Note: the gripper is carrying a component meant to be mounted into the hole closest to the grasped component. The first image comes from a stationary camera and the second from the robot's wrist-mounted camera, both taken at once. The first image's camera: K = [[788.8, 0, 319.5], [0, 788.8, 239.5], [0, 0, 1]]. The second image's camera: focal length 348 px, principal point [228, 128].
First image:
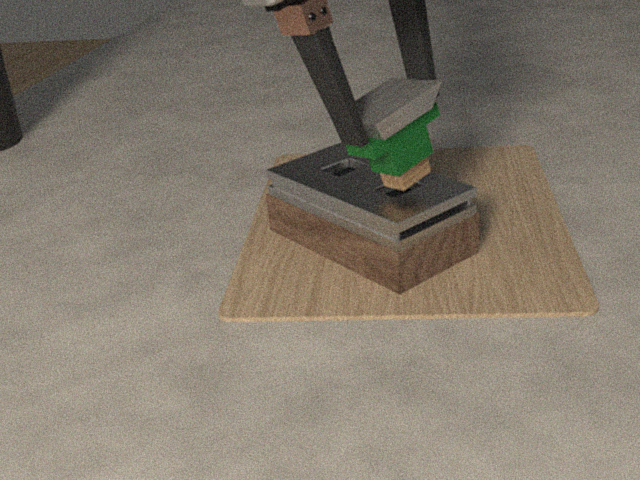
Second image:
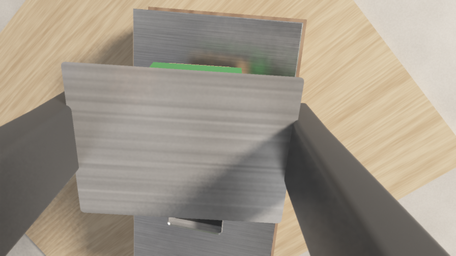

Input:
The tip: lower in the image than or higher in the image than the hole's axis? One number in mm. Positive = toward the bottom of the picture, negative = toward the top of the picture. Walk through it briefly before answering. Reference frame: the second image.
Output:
Tip at [199, 86], hole at [201, 104]
Gap along the axis ≈ 8.6 mm
Pushed straight in, it lands at [204, 83]
Its miss has a component of 21.3 px toward the top of the picture
Scale that way ≈ 2.26 px/mm
Offset = 21.3 / 2.26 = 9.4 mm
So: -9.4

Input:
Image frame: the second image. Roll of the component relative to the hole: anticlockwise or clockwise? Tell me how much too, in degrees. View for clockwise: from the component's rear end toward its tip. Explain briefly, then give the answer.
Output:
Across its tip, its midline runs from [168, 84] to [229, 88]
Matched to the hole, that would run from [168, 84] to [229, 88]
So it's rolled about 0°
So: 0°

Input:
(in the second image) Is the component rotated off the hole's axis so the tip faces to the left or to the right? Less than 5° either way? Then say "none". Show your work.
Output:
Tip at [199, 86]
50 mm back along its center line: [184, 142]
If it were straight, that would be at [148, 118]
The difference has a component of 33.5 px to the right
At about 3.44 px/mm, that's 33.5 / 3.44 = 9.7 mm
Its rear end leans asin(9.7 / 50) = 11° that way, so its tip points to the left
So: left

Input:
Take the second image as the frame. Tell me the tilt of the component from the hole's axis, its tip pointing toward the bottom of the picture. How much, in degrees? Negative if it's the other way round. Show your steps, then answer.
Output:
Tip at [199, 86]
50 mm back along its center line: [184, 142]
If it were straight, that would be at [148, 118]
The difference has a component of 23.5 px toward the bottom of the picture
At about 3.47 px/mm, that's 23.5 / 3.47 = 6.8 mm
Its rear end leans asin(6.8 / 50) = 8° that way, so its tip points toward the top of the picture
So: -8

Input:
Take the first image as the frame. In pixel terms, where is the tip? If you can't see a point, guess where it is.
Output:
[407, 178]

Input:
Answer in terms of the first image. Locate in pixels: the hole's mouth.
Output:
[398, 187]

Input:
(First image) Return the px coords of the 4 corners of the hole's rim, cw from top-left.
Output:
[372, 189], [402, 176], [424, 184], [394, 197]

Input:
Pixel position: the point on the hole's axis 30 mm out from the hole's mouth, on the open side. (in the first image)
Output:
[397, 143]

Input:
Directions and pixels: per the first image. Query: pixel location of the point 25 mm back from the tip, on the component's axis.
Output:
[397, 144]

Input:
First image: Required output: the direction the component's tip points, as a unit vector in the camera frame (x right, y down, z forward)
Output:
[0.31, 0.83, 0.47]

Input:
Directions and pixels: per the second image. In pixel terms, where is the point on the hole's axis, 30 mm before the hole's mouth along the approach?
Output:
[178, 122]

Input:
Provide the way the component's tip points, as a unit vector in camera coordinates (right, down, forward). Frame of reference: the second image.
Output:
[0.00, -0.42, 0.91]

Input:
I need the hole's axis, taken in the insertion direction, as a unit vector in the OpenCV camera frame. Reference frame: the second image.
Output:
[0.20, -0.28, 0.94]

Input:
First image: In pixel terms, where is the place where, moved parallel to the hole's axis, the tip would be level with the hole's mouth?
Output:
[408, 191]
